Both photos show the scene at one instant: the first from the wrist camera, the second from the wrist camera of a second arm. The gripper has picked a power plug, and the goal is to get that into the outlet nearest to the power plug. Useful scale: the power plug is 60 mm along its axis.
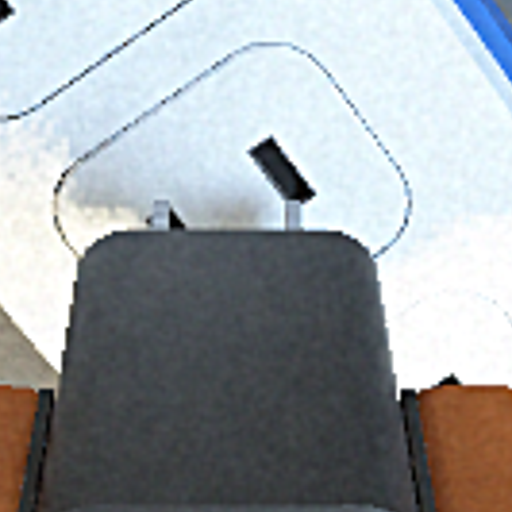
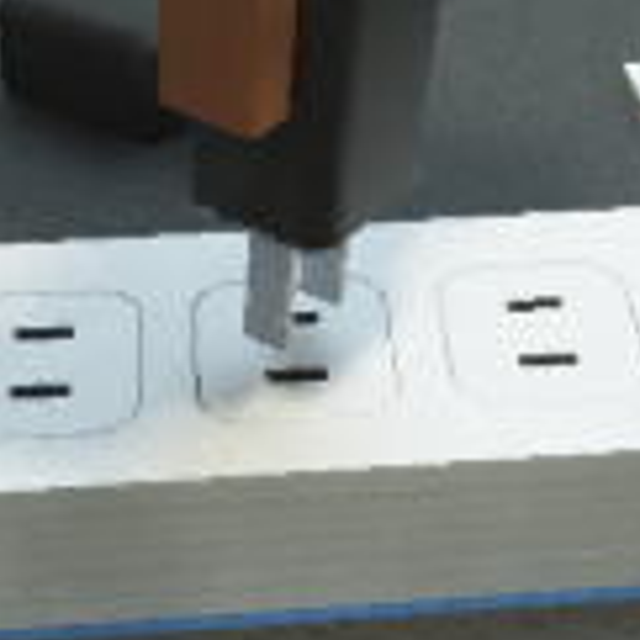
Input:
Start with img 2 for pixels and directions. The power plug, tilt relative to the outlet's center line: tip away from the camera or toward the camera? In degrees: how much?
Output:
away, 0.7°
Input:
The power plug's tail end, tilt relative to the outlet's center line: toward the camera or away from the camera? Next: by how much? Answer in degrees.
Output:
toward, 0.7°
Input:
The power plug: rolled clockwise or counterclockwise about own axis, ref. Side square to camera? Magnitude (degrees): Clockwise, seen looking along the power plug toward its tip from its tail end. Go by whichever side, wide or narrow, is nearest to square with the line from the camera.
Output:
clockwise, 30.3°
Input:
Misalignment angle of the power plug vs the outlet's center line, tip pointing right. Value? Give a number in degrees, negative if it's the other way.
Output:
-5.4
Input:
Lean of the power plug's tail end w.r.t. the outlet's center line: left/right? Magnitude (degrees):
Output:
right, 5.4°
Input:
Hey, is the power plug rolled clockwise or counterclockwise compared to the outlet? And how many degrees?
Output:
clockwise, 36.5°
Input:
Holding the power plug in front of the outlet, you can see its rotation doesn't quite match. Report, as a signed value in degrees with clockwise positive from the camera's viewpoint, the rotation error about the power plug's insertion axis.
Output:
+36.5 degrees
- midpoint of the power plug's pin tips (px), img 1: (227, 227)
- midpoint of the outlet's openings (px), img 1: (230, 207)
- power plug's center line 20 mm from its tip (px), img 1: (227, 336)
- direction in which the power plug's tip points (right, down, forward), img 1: [0.00, -0.38, 0.92]
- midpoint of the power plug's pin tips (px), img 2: (293, 320)
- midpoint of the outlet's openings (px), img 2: (293, 346)
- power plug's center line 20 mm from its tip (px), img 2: (304, 189)
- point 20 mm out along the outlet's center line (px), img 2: (289, 216)
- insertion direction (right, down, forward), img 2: [0.00, 0.84, 0.55]
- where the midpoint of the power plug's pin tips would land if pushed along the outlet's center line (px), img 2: (294, 347)
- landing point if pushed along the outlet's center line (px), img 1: (229, 210)
